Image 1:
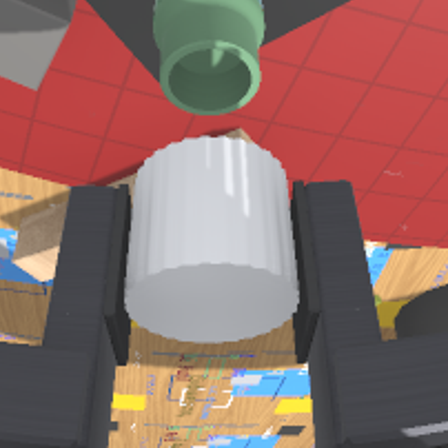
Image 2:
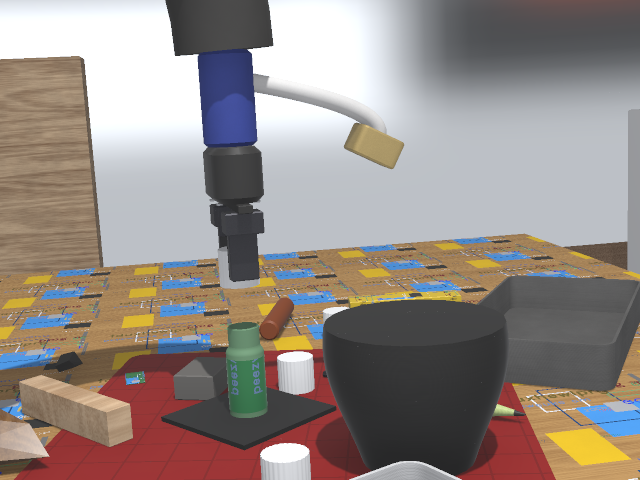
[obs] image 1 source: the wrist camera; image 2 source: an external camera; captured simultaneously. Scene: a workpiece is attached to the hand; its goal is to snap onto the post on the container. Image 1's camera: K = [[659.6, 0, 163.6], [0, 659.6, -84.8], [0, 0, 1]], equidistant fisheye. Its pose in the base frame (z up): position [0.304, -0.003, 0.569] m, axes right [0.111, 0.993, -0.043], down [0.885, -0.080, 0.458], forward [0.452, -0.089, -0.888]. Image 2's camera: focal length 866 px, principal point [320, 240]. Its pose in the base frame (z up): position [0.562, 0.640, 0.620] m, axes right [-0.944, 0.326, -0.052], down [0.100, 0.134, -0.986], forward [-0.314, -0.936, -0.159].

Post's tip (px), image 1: [210, 81]
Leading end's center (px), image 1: [210, 186]
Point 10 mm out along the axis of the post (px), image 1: [210, 109]
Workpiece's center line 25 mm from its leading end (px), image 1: [211, 289]
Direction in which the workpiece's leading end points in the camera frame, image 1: [0.04, -0.46, 0.89]
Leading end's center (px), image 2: [240, 284]
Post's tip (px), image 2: [243, 325]
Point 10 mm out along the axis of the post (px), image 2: [242, 313]
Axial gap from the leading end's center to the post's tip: 33 mm
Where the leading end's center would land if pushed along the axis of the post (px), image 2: [243, 325]
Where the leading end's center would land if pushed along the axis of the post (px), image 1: [209, 81]
